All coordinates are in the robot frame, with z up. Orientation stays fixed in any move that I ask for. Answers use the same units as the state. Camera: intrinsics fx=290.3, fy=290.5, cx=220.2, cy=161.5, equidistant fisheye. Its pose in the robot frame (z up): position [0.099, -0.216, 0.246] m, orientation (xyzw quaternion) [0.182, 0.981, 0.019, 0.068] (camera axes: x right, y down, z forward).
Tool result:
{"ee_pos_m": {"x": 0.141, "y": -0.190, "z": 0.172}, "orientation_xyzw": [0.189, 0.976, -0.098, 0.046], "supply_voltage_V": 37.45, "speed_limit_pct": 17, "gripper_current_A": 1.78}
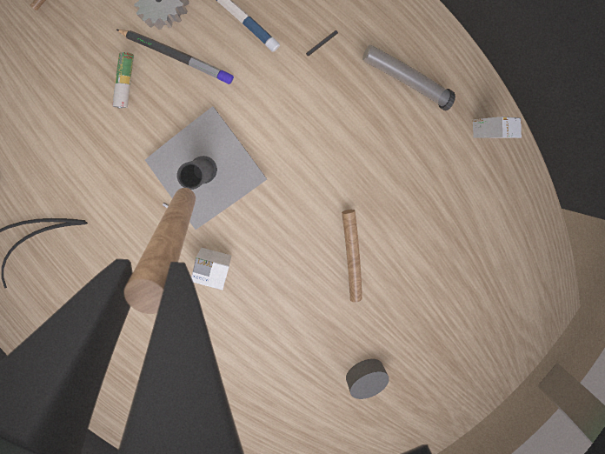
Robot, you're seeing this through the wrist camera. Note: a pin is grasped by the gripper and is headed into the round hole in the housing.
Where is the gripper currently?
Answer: {"x": 0.141, "y": -0.190, "z": 0.172}
